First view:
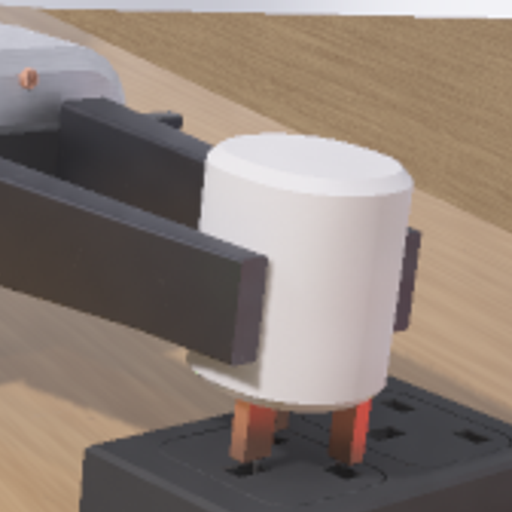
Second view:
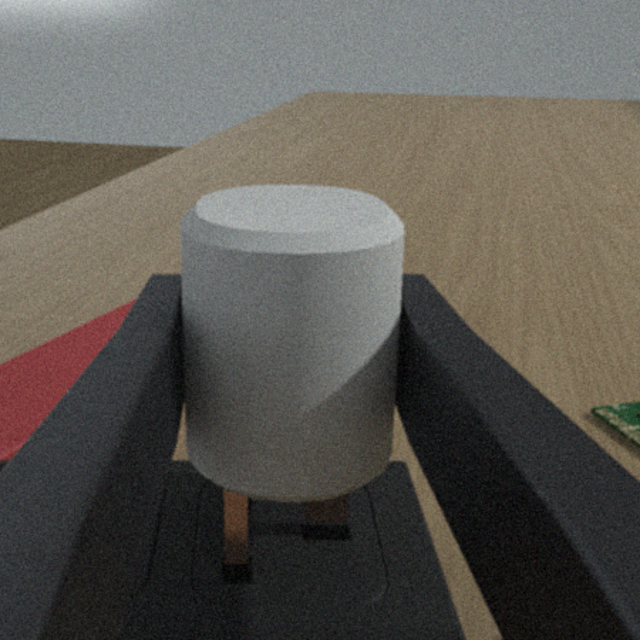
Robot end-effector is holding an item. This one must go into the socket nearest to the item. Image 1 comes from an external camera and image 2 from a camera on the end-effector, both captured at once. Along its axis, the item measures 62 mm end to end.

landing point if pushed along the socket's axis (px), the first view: (274, 462)
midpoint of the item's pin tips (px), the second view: (286, 518)
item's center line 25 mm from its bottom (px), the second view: (288, 401)
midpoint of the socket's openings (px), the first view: (272, 462)
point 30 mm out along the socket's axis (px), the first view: (288, 324)
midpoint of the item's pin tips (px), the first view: (275, 451)
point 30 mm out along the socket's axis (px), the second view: (288, 390)
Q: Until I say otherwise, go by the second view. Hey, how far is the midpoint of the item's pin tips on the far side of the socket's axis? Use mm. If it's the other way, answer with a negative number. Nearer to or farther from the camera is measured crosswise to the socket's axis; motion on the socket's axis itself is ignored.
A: 0.5
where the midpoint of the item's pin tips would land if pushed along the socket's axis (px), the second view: (286, 529)
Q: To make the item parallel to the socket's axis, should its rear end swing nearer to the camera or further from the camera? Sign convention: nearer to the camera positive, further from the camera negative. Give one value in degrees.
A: 0
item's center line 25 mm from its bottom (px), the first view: (289, 336)
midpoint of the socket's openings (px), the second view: (286, 531)
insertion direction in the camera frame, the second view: [0.00, 0.96, 0.28]
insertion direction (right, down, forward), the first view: [-0.11, 0.92, 0.39]
